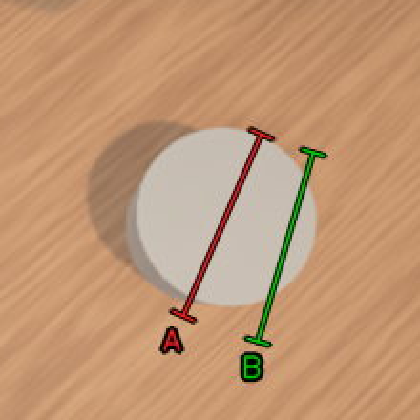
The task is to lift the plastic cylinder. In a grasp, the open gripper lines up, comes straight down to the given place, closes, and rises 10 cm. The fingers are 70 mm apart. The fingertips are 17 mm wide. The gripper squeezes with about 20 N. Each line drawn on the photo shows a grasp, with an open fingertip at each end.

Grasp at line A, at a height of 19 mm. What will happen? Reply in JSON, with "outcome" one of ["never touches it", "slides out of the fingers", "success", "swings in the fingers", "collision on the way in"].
{"outcome": "success"}
